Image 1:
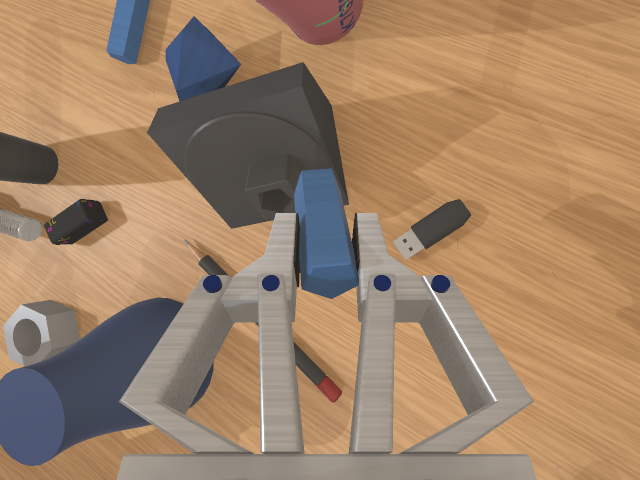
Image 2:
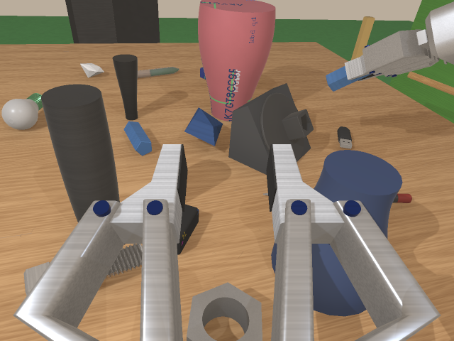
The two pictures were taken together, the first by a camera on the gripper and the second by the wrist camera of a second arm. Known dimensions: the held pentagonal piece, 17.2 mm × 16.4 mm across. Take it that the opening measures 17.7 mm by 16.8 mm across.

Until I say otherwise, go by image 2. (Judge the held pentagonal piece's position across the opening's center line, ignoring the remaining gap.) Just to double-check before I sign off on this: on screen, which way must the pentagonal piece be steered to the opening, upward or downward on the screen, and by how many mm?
Downward, 29.9 mm

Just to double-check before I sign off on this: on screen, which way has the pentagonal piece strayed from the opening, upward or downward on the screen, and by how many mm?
Upward, 29.9 mm

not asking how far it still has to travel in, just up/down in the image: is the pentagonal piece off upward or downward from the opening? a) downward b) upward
b

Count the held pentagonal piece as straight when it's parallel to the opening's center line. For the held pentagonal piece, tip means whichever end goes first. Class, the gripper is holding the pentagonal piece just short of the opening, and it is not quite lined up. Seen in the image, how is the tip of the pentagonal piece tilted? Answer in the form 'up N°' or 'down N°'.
down 7.5°

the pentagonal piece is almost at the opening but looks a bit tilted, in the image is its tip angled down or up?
its tip is angled down.

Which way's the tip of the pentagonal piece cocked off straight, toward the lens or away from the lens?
Toward

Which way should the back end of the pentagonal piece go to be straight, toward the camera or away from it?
Toward the camera, by 7.7°.

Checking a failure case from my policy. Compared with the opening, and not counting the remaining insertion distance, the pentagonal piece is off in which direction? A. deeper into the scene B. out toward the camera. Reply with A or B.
A

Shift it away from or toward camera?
Toward
